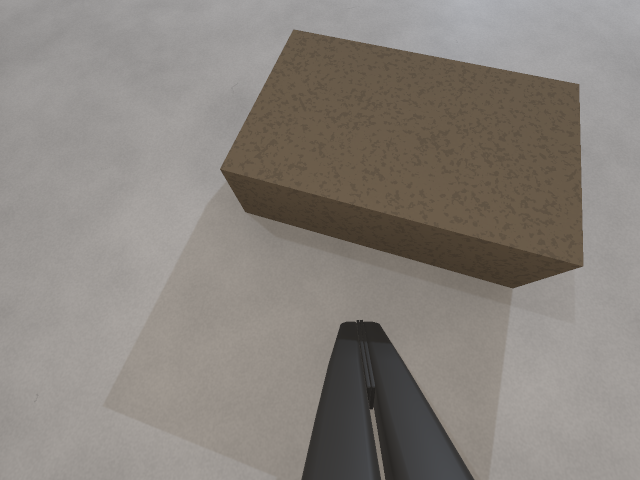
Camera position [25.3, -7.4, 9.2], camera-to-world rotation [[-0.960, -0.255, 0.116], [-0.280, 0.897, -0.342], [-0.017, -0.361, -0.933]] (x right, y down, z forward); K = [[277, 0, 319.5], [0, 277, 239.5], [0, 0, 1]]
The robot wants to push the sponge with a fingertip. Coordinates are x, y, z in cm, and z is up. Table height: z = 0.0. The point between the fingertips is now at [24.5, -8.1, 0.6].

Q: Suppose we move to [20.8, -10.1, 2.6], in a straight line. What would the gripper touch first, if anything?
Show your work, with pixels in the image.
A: Path of the gripper's tip: [359, 329] to [542, 284]
Height above the table: 0.6 cm to 2.6 cm
Nothing is in the way.
Answer: Nothing

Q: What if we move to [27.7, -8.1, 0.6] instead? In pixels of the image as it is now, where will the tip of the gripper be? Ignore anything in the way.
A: [257, 299]
